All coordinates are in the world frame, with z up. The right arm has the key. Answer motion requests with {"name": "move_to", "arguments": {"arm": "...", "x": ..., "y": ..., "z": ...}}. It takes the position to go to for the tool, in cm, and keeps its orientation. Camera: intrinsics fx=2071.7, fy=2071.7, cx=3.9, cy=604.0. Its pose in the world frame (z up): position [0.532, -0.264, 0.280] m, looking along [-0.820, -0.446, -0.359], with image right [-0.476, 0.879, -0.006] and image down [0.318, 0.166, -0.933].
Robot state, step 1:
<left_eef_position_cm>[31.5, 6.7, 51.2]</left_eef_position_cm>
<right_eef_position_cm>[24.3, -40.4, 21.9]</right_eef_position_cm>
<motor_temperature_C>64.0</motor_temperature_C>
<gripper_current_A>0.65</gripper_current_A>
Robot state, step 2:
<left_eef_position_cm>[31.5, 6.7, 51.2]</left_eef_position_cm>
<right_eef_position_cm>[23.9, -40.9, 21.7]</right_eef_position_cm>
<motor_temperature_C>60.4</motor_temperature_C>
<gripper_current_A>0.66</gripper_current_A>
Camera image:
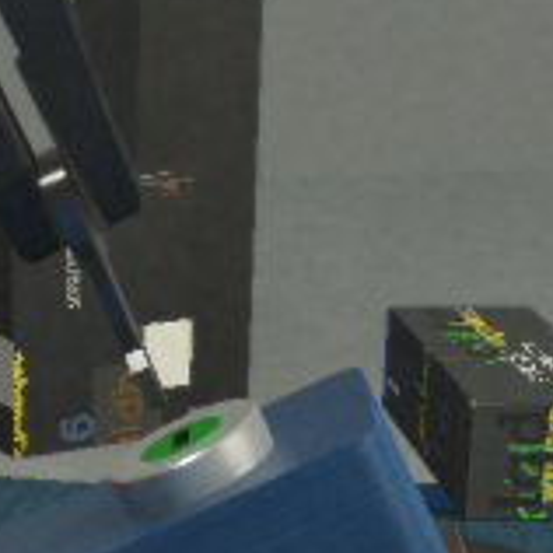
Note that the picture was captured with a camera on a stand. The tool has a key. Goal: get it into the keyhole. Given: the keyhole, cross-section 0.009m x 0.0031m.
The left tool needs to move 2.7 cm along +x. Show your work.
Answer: Now at [31.5, 6.7, 51.2]
Move by [2.7, 0.0, 0.0]
x: 31.5 + 2.7 = 34.2
y: 6.7 + 0.0 = 6.7
z: 51.2 + 0.0 = 51.2
Answer: {"name": "move_to", "arguments": {"arm": "left", "x": 34.2, "y": 6.7, "z": 51.2}}

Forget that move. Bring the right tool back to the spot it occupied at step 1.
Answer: {"name": "move_to", "arguments": {"arm": "right", "x": 24.3, "y": -40.4, "z": 21.9}}
